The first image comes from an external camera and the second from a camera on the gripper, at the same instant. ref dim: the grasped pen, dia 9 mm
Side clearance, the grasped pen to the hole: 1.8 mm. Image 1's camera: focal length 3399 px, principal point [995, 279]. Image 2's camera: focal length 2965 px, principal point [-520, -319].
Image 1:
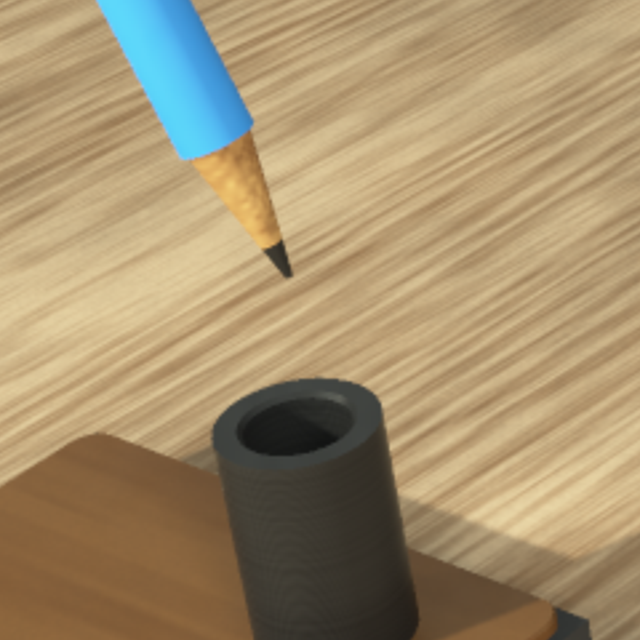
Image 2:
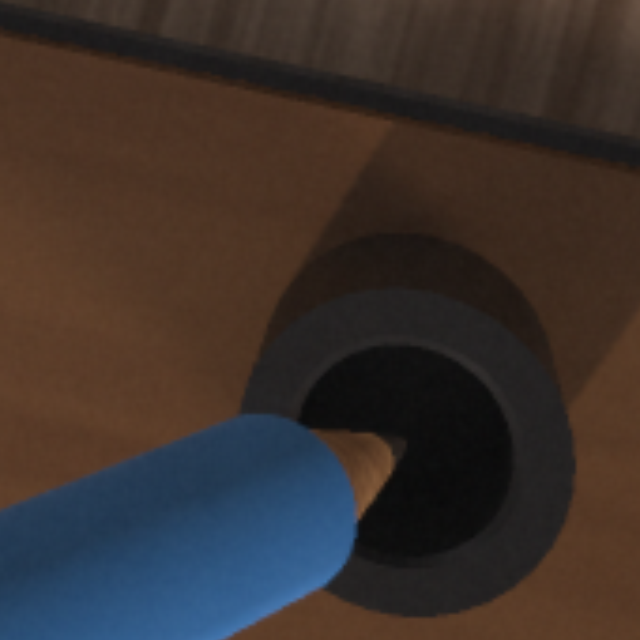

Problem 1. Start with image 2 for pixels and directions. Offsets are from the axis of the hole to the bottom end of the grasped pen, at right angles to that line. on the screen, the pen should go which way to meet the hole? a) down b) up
a
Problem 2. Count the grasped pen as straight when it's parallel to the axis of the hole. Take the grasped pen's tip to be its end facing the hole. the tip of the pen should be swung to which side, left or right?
left
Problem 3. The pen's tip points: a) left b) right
b
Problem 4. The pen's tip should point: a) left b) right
a
